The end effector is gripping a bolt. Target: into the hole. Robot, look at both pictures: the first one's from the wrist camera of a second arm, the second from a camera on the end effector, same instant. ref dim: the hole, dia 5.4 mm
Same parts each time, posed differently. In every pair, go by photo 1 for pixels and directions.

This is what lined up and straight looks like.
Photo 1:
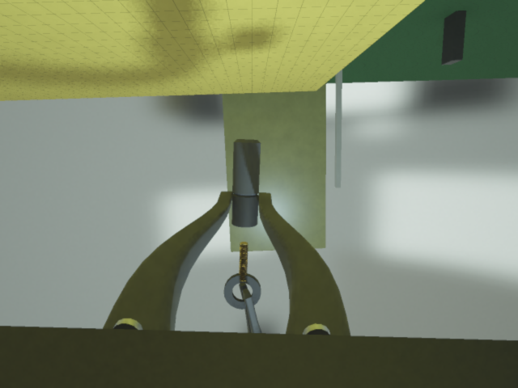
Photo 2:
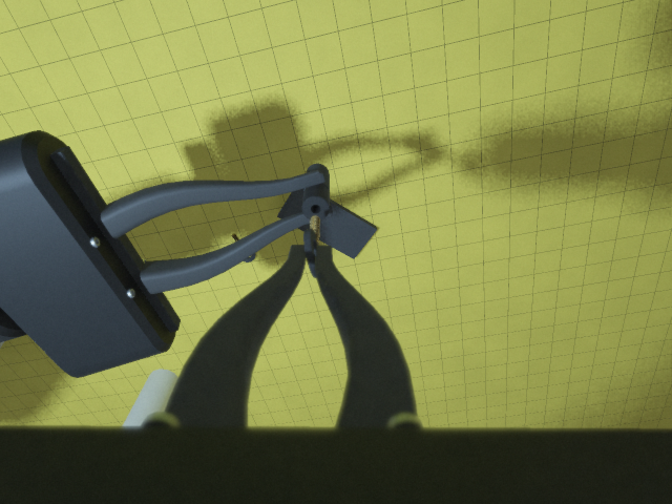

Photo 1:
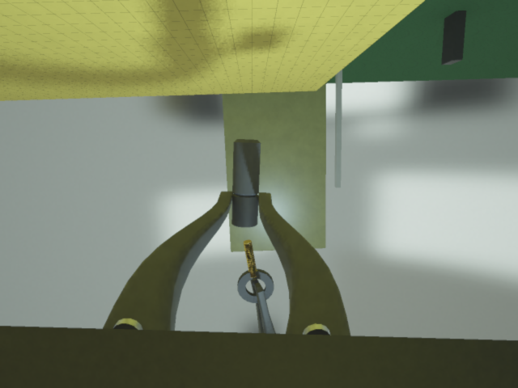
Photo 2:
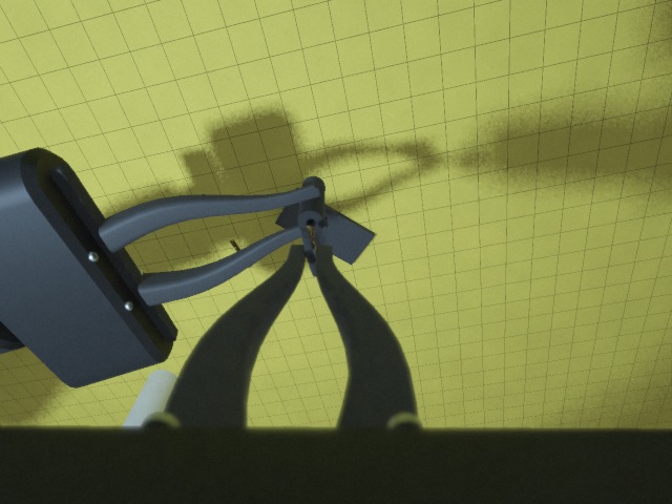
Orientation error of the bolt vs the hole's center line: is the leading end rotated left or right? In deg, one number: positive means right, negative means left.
-11
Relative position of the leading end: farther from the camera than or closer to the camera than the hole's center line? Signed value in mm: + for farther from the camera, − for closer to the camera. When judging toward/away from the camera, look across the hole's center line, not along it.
+0.1
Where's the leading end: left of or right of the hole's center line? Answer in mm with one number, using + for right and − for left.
+1.8

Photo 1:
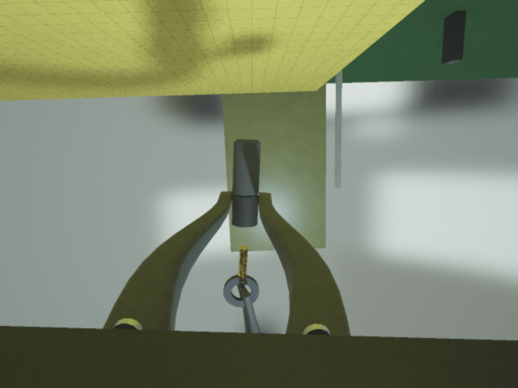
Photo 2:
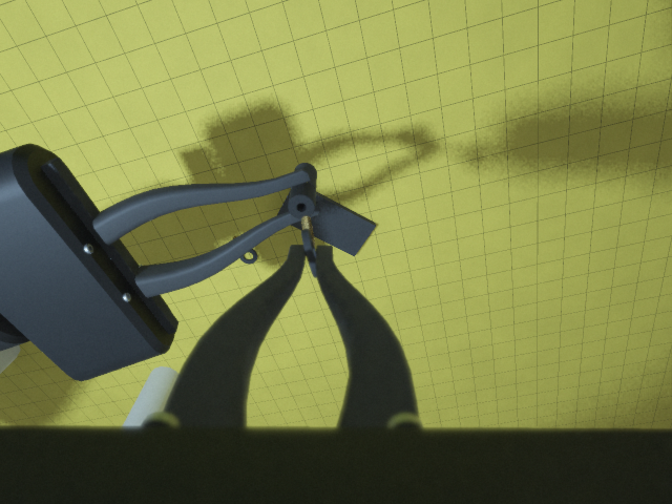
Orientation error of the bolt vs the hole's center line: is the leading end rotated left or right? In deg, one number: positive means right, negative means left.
+2
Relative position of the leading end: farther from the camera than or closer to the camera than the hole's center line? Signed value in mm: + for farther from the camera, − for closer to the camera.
+3.3
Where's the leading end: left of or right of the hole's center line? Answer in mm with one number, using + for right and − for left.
+0.1

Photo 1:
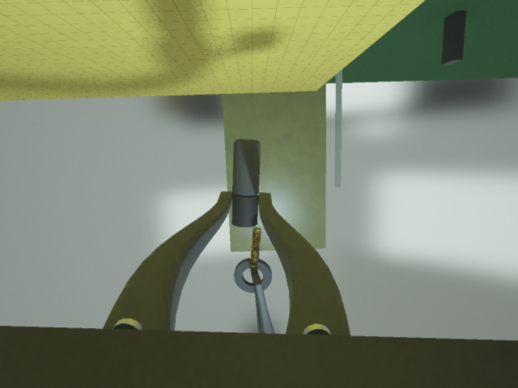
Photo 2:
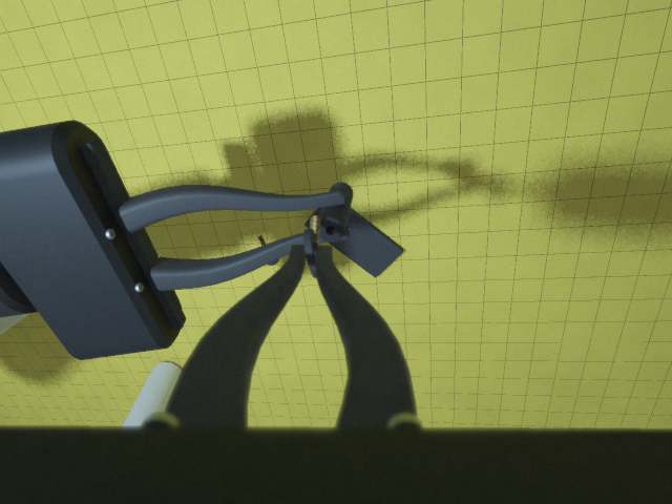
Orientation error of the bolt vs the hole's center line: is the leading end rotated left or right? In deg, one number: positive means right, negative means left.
+2
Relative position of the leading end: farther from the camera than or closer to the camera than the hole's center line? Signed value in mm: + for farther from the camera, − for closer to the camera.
-6.6
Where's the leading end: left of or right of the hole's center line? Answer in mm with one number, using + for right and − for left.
+7.1
